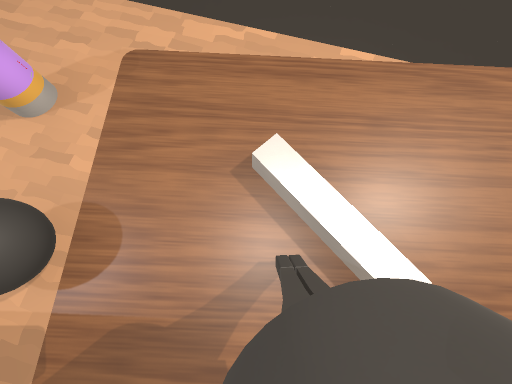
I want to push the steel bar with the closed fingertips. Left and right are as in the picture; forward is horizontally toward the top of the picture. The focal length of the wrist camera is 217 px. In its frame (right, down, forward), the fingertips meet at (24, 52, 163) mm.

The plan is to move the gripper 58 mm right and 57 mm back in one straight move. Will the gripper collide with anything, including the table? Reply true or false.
false

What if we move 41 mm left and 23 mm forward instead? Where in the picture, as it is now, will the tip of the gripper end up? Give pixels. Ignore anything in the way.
(234, 229)

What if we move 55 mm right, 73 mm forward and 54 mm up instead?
(386, 139)
